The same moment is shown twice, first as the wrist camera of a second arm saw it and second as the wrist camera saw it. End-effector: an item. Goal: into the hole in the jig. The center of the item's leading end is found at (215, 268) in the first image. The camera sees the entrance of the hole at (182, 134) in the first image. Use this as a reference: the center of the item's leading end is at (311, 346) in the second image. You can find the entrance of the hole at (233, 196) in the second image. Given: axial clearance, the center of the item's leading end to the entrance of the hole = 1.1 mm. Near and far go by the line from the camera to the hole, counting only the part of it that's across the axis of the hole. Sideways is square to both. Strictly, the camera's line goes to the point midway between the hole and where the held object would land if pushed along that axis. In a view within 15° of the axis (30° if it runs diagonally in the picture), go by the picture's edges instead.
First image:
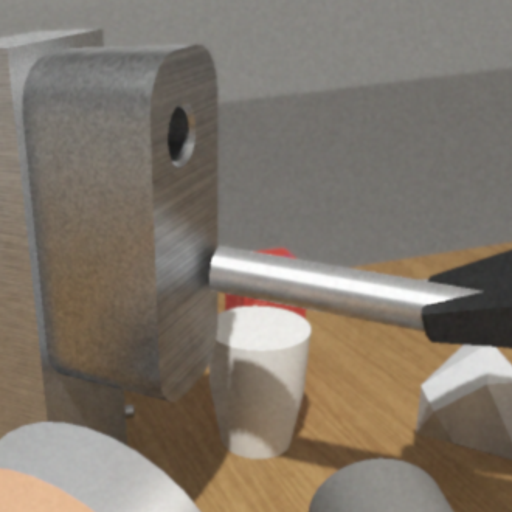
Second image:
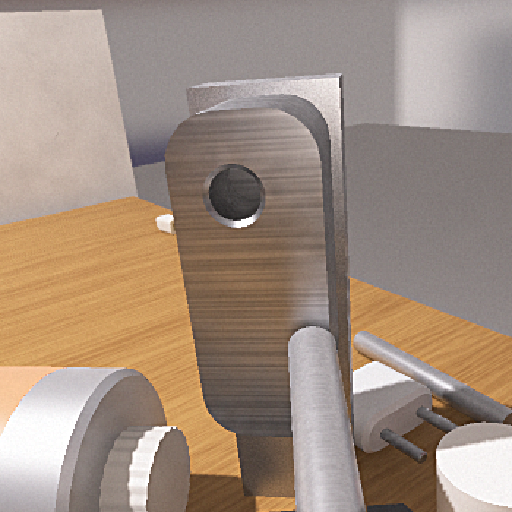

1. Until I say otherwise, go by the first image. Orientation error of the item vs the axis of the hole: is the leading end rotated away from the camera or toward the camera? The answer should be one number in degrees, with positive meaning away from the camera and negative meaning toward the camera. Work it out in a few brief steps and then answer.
If it were straight, the item would be seen about 68° from end-on
It's seen about 78° from end-on
Its tail end leans 78 - 68 = 10° away from the camera, so its leading end points toward the camera
So: -10
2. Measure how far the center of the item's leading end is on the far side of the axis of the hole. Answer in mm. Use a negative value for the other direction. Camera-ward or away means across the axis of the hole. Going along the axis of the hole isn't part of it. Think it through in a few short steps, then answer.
The first image: leading end at (215, 268), hole at (182, 134)
The second image: leading end at (311, 346), hole at (233, 196)
Let g be the gap along the axis, d the offset away from the first image's camera, and s the offset downward in the first image
s ≈ 27.9 mm
In the first image it looks 10.1 mm out along the axis: 0.9 g + 0.43 d - 0.04 s = 10.1
In the second image it looks 34.0 mm across the axis (right is positive): 0.89 d + 0.46 s = 34.0
Solving: g = 1.1 mm, d = 23.8 mm
So: +23.8
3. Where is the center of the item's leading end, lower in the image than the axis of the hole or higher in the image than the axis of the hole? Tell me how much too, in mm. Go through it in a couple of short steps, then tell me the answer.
Leading end at (215, 268), hole at (182, 134)
Gap along the axis ≈ 1.1 mm
Pushed straight in, it lands at (211, 267)
Its miss has a component of 129.0 px down in the image
Scale that way ≈ 4.62 px/mm
Offset = 129.0 / 4.62 = 27.9 mm
So: lower, 27.9 mm
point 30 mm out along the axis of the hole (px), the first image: (332, 141)
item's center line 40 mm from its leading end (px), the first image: (398, 302)
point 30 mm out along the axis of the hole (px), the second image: (191, 246)
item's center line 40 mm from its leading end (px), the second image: (328, 493)
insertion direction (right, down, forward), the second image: [0.12, -0.42, 0.90]
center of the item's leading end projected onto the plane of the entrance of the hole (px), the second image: (312, 343)
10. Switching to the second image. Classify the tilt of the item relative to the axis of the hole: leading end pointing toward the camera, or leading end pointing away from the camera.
toward
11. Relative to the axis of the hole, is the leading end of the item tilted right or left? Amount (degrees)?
left, 10°
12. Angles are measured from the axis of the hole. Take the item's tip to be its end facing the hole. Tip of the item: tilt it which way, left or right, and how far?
10° to the right
